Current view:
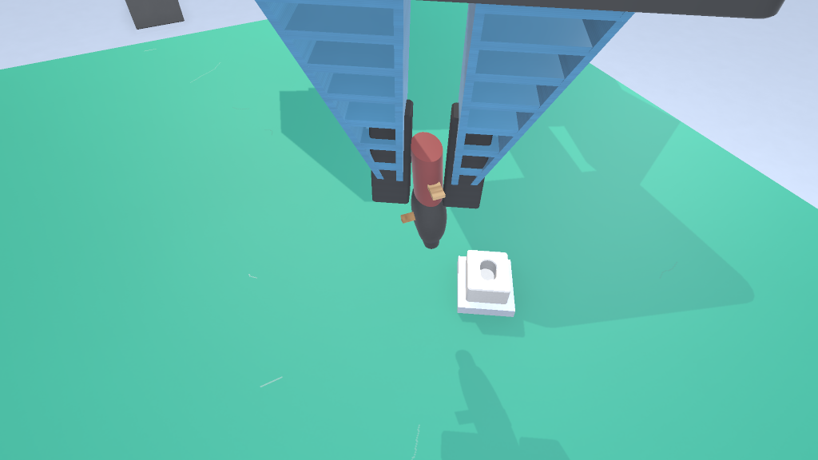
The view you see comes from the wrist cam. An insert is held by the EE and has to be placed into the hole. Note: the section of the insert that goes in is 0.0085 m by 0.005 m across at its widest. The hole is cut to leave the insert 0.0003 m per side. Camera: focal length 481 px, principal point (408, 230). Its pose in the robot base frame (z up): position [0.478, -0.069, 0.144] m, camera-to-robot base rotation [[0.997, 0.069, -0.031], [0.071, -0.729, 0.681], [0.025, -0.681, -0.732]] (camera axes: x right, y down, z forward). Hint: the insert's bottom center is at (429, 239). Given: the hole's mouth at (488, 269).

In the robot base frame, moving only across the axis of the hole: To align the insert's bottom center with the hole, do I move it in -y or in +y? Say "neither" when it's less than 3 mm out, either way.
neither
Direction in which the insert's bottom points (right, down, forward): [0.06, 0.59, 0.81]

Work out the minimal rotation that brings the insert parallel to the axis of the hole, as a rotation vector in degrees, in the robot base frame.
[-7, 4, 0]

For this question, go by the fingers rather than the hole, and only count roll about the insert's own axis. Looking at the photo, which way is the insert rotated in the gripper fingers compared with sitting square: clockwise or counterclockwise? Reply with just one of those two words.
counterclockwise

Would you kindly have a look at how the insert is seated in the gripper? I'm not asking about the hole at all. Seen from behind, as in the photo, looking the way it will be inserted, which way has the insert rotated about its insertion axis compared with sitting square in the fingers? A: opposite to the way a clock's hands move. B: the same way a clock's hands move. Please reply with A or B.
A

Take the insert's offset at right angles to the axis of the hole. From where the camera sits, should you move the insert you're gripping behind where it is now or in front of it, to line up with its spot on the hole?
Behind

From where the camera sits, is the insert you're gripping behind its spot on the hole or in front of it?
In front
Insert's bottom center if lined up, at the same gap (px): (495, 239)
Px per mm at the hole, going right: 2.9

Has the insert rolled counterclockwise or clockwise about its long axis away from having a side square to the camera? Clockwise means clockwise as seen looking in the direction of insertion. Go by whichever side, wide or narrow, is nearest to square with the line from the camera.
Counterclockwise

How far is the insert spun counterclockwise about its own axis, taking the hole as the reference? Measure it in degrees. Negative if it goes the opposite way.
21
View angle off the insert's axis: 35 degrees

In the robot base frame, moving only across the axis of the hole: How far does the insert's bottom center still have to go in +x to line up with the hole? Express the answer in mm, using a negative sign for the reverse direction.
21.5

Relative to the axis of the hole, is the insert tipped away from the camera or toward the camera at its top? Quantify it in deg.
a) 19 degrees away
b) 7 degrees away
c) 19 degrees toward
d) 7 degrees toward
d

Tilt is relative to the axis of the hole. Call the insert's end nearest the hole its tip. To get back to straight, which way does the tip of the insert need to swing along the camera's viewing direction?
Toward the camera

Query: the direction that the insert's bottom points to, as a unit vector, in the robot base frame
[0.07, 0.12, -0.99]
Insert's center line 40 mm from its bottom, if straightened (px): (438, 138)
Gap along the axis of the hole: 16.2 mm
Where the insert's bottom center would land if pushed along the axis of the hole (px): (427, 269)

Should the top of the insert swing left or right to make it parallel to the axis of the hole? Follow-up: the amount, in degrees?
Right, 3 degrees

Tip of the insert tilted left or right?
Right
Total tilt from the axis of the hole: 8 degrees
